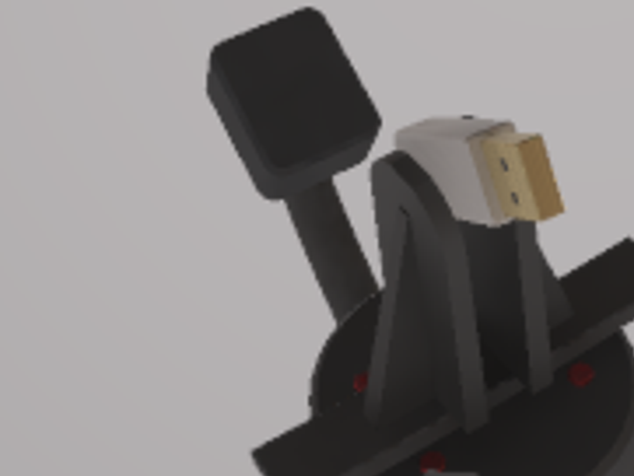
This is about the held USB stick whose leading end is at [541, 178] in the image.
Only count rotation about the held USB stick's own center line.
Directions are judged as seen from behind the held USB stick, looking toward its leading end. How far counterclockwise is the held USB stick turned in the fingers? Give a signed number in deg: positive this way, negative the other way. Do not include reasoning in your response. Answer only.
6

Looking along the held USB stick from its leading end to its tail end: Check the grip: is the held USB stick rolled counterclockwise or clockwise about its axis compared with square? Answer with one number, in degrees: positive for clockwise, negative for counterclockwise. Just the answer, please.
6

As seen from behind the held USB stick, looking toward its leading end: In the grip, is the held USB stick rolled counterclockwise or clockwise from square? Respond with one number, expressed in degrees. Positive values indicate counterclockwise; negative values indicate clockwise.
6

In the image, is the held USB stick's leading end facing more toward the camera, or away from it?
Toward
